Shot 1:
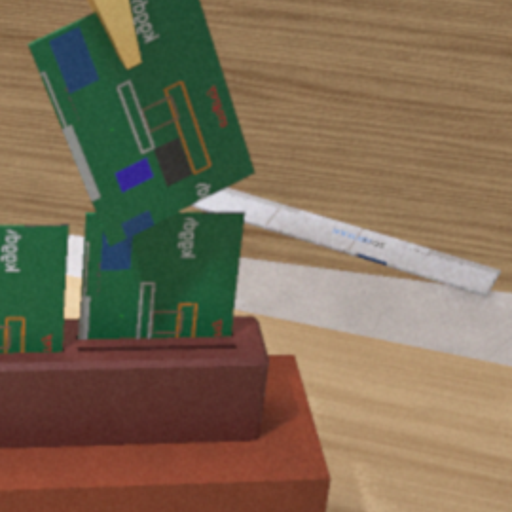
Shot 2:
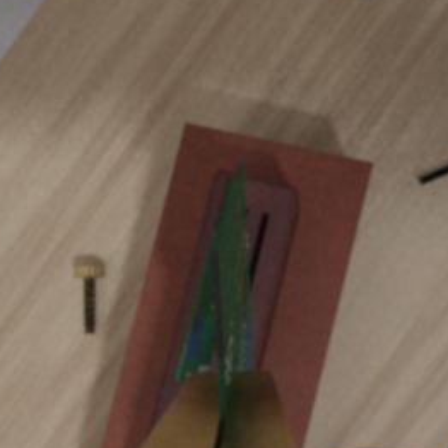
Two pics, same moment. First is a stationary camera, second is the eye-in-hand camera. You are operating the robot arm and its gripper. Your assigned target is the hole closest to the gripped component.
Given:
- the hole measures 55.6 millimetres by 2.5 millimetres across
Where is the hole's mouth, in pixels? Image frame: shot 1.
(157, 348)
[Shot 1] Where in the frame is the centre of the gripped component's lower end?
(183, 209)
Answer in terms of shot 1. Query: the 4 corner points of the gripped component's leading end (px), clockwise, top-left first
(112, 243), (251, 174), (252, 175), (113, 245)
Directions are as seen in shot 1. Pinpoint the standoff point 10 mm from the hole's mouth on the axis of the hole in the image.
(159, 324)
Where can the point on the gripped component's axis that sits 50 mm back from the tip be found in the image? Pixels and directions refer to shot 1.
(141, 95)
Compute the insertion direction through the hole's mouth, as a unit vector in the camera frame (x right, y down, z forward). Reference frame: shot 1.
[-0.09, 0.85, 0.52]
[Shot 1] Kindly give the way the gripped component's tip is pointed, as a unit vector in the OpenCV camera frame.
[0.24, 0.72, 0.65]
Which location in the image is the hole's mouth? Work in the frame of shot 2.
(245, 297)
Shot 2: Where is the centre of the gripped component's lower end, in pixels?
(247, 270)
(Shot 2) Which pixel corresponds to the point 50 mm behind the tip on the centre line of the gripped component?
(237, 346)
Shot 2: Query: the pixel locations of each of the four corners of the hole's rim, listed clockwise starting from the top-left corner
(262, 212), (270, 213), (227, 384), (219, 382)
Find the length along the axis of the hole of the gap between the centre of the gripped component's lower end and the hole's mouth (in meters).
0.060 m
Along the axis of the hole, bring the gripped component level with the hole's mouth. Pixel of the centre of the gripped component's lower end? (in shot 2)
(261, 289)
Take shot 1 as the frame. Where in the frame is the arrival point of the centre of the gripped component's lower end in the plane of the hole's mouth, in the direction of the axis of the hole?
(169, 355)
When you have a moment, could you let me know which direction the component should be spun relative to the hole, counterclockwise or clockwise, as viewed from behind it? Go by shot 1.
Clockwise
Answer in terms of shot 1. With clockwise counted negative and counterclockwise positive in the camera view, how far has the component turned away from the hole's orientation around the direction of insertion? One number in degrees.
+15°
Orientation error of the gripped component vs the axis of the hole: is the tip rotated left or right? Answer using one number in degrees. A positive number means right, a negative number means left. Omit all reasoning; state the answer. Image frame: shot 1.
19
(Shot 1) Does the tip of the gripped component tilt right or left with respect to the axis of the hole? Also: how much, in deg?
right, 19 degrees
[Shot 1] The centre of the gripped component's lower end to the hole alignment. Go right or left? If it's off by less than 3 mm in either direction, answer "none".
left
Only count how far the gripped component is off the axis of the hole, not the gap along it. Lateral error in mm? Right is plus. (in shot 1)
4 mm
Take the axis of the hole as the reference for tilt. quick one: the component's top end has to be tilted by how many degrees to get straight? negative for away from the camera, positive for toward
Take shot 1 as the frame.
-11°
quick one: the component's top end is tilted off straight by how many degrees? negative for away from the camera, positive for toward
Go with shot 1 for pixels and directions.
+11°
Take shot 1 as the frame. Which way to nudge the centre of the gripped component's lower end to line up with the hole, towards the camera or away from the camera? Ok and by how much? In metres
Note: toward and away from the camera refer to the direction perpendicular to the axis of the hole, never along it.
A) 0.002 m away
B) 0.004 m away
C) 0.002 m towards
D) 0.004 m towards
B
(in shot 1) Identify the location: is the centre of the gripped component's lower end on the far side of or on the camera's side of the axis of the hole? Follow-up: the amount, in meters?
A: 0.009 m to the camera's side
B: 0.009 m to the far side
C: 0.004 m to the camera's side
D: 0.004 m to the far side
C
